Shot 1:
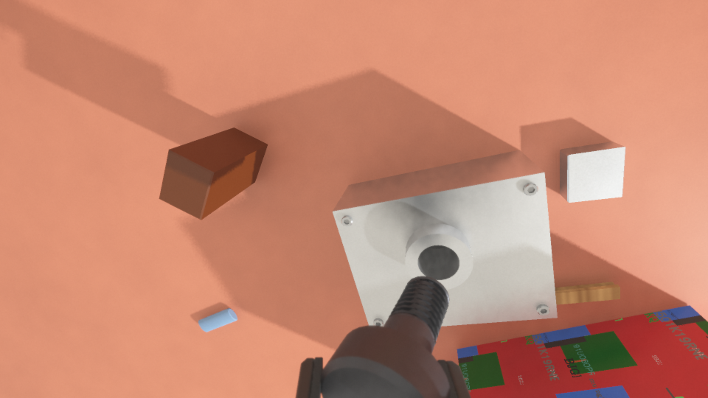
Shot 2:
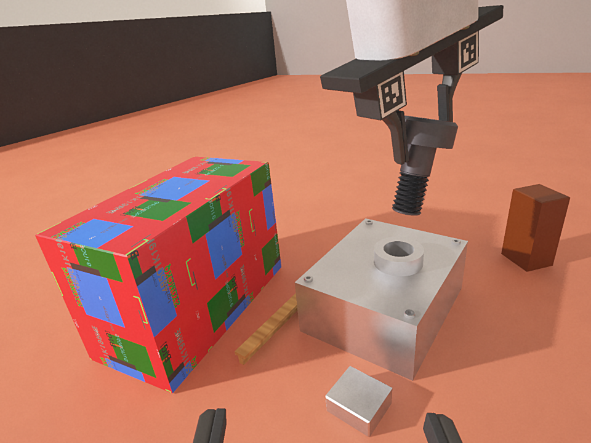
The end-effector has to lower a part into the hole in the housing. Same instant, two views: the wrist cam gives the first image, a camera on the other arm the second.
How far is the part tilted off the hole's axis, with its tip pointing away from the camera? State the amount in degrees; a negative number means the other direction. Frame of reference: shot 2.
-12

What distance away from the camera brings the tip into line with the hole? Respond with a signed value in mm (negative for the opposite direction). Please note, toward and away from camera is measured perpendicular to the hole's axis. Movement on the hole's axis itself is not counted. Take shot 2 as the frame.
-3.5

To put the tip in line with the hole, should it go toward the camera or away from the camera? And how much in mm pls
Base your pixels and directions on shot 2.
3.5 mm toward

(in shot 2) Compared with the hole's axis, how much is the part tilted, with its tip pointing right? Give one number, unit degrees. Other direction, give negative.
-10

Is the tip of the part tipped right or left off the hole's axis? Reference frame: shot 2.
left
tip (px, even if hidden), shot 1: (427, 294)
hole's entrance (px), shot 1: (438, 263)
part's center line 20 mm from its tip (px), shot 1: (410, 332)
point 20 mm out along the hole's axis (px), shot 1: (440, 293)
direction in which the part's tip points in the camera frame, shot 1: [0.45, -0.33, 0.83]
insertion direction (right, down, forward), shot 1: [0.19, -0.37, 0.91]
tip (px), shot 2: (406, 211)
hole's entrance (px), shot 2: (398, 248)
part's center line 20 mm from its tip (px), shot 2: (414, 175)
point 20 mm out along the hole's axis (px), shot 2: (399, 216)
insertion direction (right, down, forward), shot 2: [0.08, 0.89, 0.46]
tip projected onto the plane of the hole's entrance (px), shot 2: (404, 245)
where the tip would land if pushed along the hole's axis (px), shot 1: (426, 261)
